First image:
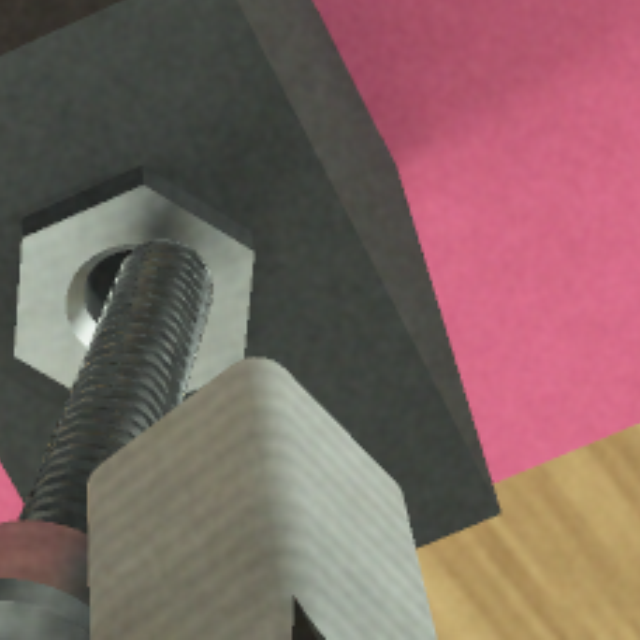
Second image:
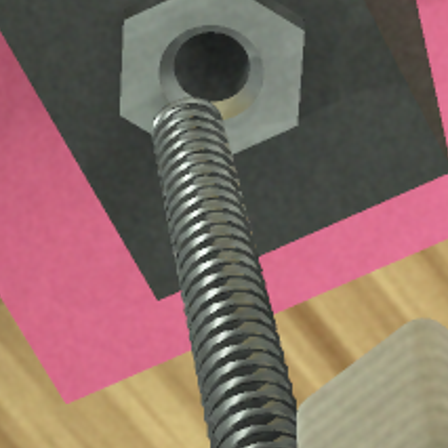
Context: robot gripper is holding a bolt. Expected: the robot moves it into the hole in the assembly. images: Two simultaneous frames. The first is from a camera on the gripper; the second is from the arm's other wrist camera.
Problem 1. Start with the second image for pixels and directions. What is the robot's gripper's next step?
Swing the bolt's rear end 12° to the left and 9° nearer to the camera, pivoting on its leading end. Move the bolt 1.6 mm to the right and 3.4 mm nearer to the camera. Then slide it straight in.
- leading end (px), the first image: x=166, y=283
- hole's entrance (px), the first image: x=133, y=304
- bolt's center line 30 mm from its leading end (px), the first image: x=79, y=535
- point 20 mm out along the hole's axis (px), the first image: x=146, y=522
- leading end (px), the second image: x=186, y=125
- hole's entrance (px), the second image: x=211, y=73
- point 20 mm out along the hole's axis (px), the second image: x=200, y=207
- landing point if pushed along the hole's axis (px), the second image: x=188, y=109
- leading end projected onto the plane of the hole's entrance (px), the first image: x=164, y=259
